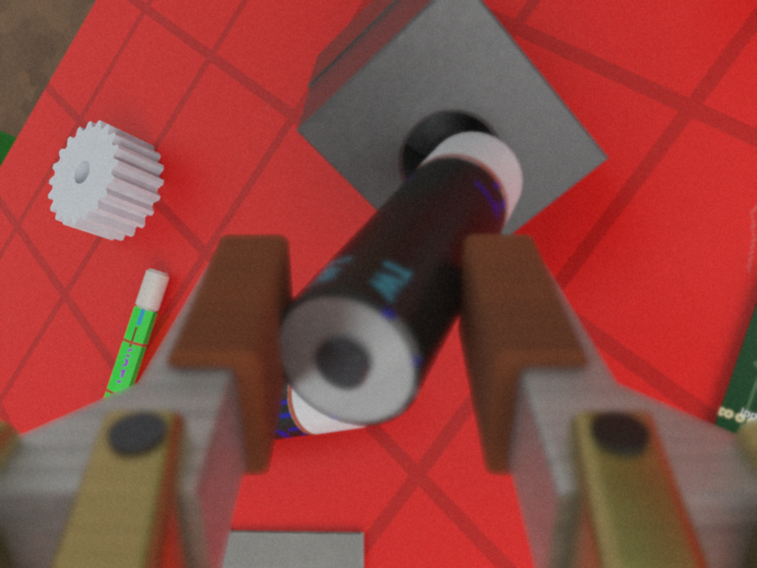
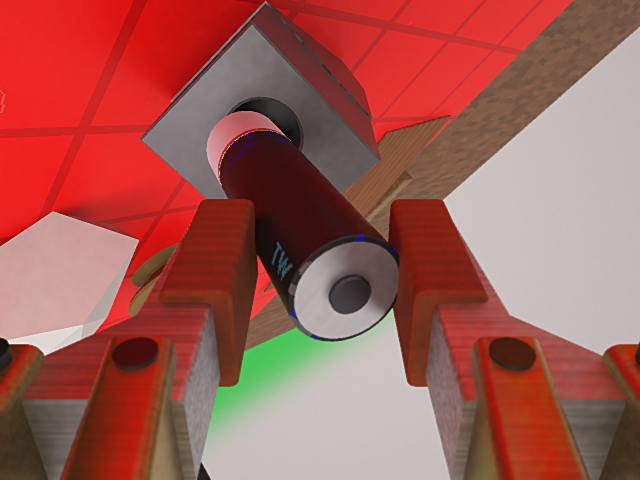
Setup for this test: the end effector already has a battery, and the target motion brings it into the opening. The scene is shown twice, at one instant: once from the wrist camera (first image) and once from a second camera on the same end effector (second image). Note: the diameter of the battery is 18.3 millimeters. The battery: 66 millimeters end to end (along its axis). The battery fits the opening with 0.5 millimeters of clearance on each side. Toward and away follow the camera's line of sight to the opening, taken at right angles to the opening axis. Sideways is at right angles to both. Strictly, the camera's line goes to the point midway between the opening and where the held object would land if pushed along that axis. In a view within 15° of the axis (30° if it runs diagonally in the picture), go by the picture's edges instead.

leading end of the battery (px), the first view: [473, 179]
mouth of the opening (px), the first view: [450, 161]
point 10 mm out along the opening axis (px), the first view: [455, 178]
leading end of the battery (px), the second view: [244, 147]
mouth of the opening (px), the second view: [262, 137]
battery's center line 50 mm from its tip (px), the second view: [313, 244]
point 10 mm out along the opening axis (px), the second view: [258, 151]
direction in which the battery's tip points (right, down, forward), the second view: [-0.34, -0.46, 0.82]
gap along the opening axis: 9.0 mm
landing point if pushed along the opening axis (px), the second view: [248, 136]
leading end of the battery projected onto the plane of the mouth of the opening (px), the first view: [468, 163]

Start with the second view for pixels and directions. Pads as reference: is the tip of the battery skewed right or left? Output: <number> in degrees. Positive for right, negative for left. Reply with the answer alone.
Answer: -20.1
